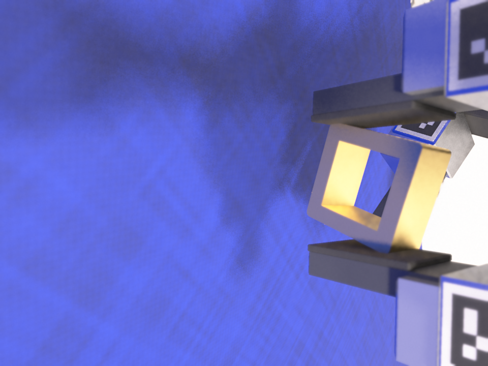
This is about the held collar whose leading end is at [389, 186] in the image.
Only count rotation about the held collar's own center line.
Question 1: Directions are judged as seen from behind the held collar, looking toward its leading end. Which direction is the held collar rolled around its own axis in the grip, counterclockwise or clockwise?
Clockwise

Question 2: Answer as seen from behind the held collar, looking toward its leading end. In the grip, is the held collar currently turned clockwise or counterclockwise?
Clockwise
